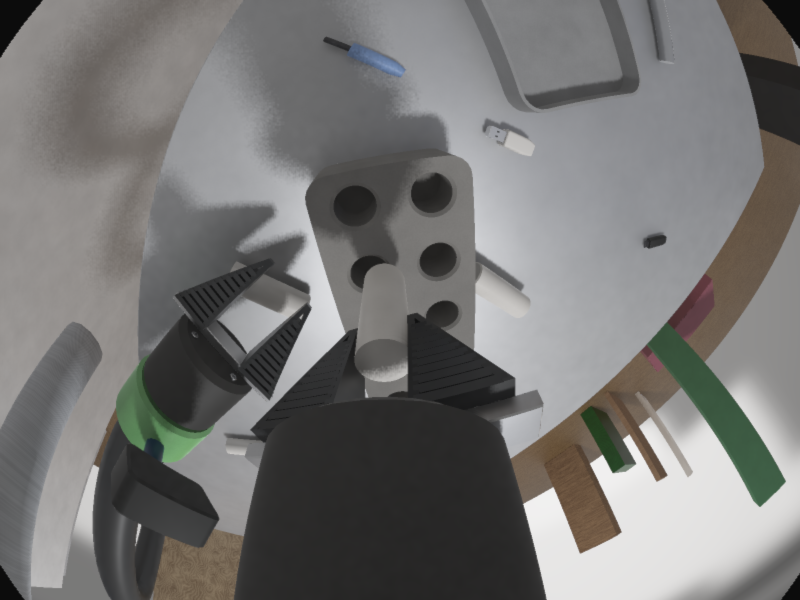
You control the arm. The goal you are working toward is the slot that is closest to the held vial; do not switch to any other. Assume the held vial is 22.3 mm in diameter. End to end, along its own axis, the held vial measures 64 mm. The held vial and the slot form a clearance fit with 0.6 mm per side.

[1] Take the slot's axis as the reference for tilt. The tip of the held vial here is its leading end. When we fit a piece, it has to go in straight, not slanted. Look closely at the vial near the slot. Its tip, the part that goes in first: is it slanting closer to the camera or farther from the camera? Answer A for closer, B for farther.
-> B
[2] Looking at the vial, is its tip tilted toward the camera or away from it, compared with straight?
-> away
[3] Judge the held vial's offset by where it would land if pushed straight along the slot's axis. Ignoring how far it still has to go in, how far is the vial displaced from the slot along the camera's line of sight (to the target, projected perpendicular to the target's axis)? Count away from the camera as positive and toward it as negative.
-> -2.1 mm
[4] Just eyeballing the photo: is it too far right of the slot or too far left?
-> It's too far right.
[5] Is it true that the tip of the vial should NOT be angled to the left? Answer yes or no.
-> no
